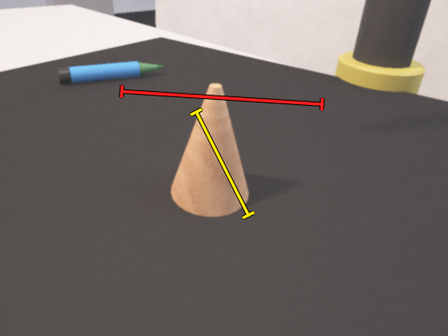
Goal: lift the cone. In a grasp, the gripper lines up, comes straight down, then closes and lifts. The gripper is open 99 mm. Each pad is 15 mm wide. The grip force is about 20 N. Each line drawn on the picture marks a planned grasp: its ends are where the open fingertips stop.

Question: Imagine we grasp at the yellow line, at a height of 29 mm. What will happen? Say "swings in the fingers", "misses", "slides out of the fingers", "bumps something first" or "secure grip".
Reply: secure grip
